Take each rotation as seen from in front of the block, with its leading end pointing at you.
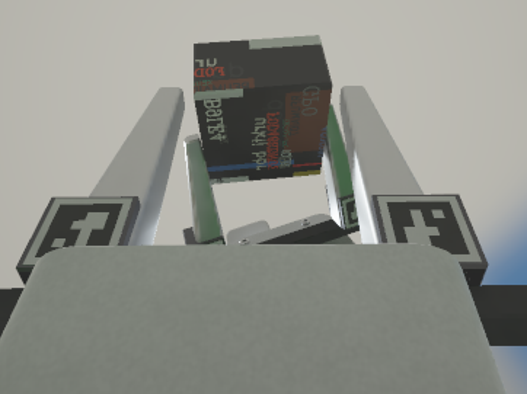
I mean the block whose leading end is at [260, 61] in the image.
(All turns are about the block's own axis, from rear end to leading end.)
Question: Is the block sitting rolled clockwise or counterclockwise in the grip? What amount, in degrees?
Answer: 13 degrees clockwise
